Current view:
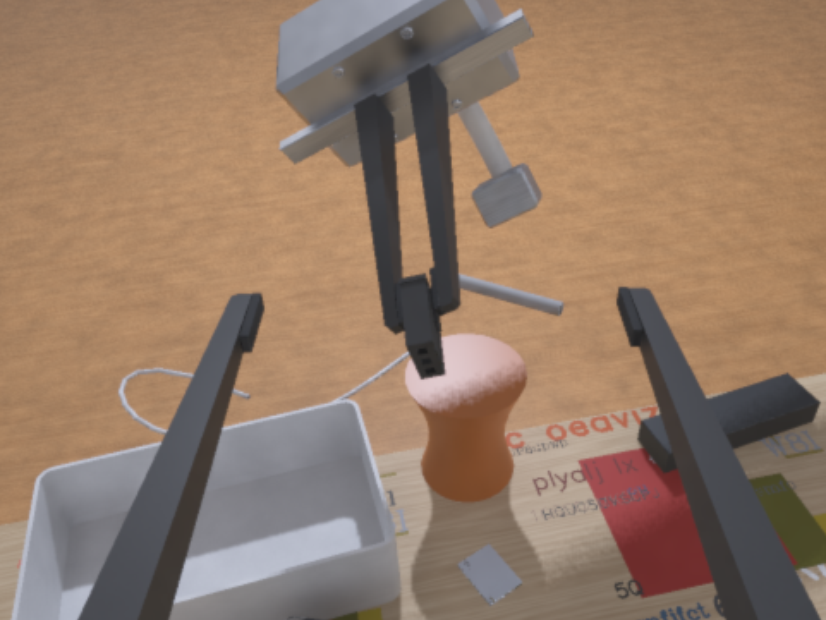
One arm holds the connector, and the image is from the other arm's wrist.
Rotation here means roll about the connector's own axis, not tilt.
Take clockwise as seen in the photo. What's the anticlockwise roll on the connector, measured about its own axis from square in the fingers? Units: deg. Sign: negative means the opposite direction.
-17

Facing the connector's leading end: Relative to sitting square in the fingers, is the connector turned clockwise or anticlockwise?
Clockwise

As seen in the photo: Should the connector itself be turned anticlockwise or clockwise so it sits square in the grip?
Anticlockwise
